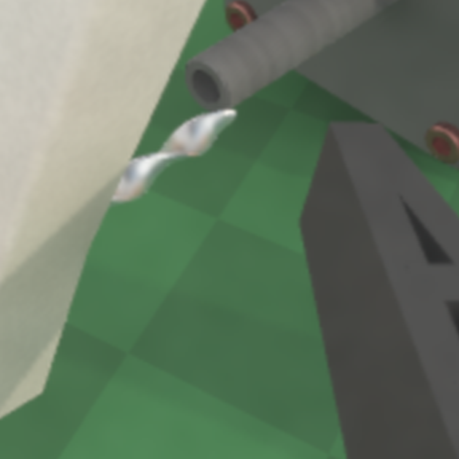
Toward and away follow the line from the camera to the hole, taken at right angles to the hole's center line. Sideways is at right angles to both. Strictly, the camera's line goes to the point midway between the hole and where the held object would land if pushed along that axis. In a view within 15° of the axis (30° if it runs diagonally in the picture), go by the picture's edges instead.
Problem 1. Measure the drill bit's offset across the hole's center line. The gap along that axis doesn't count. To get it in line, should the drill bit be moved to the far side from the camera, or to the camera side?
To the far side from the camera, 1.5 mm.
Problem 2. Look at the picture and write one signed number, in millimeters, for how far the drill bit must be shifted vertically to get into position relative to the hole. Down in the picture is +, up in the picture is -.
-4.9 mm
